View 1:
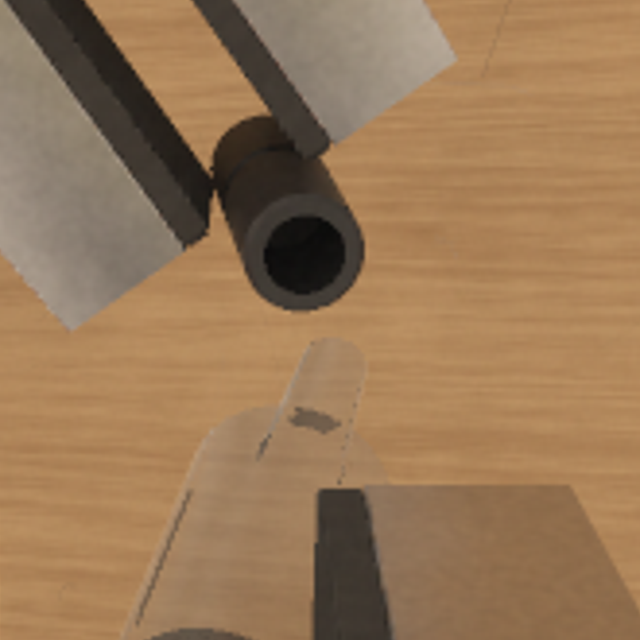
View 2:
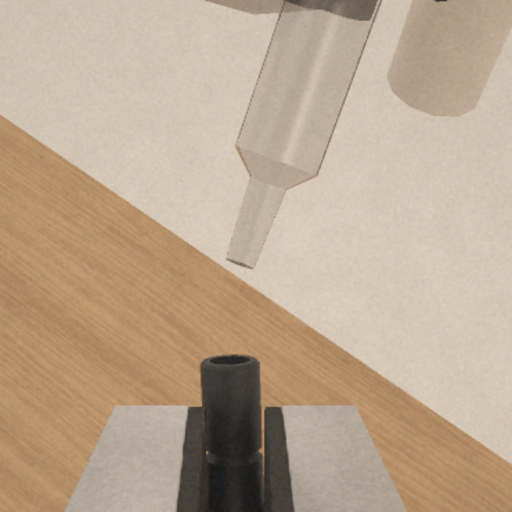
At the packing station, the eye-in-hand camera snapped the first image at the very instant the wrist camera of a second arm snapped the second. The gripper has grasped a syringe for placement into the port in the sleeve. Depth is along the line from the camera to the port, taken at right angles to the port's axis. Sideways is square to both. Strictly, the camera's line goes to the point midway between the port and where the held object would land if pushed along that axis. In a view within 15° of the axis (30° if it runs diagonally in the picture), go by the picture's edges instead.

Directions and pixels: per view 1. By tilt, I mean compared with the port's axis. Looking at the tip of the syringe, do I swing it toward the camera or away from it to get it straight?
Away

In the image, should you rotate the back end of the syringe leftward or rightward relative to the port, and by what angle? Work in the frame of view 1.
Rightward, 21°

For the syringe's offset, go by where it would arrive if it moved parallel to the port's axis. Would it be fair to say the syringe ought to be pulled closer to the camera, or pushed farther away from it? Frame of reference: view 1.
pulled

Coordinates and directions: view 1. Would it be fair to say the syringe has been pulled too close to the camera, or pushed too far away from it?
pushed

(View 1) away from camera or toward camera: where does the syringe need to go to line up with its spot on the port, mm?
toward camera, 3 mm
